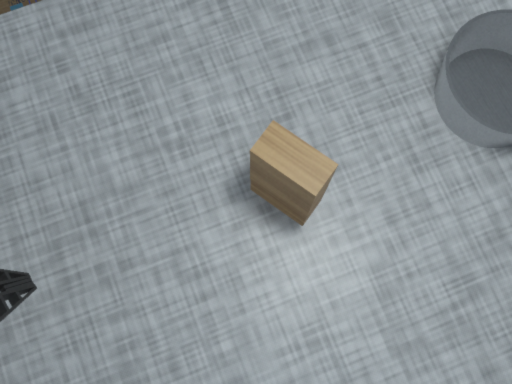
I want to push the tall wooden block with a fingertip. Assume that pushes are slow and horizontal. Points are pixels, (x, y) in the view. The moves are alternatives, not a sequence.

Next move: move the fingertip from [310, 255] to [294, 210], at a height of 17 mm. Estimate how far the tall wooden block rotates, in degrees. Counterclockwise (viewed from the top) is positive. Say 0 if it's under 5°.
12

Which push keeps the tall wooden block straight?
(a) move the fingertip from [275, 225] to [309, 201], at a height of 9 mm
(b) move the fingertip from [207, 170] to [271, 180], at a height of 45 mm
(b)
